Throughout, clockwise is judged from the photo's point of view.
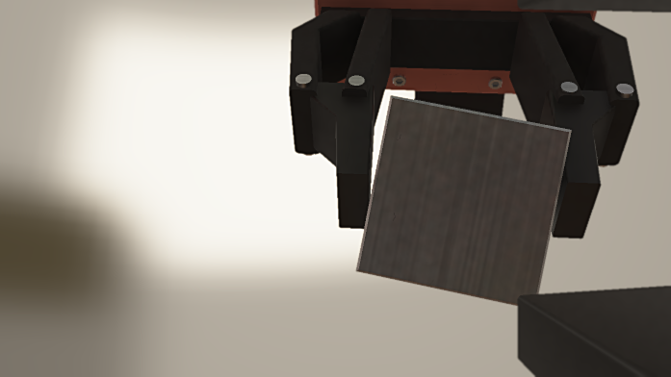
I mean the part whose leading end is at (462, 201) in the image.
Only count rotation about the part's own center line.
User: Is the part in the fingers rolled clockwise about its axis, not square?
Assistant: Yes
